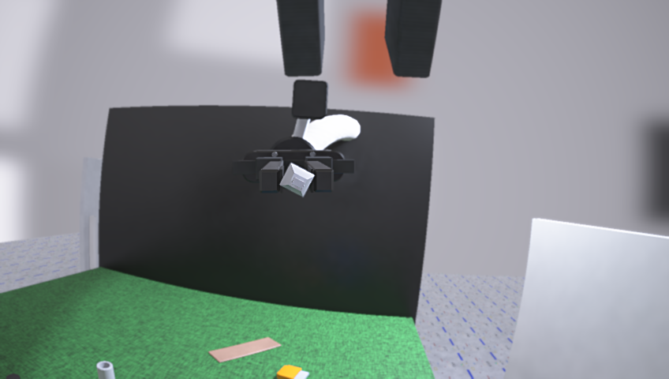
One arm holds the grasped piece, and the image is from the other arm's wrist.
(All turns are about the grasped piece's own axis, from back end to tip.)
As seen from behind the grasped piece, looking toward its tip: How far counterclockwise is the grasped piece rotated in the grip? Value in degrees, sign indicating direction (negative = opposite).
28
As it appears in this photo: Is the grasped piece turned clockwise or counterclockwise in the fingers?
Clockwise
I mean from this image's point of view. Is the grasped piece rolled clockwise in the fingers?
Yes
